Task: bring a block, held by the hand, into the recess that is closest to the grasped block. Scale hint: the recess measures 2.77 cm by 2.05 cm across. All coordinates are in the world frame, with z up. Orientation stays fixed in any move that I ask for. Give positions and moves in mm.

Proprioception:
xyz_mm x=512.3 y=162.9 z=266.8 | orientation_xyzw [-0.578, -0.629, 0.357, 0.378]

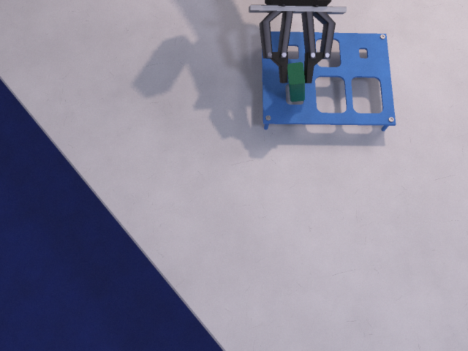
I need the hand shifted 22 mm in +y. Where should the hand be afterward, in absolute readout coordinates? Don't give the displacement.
x=512.3 y=184.9 z=266.8

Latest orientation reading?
[-0.578, -0.629, 0.357, 0.378]
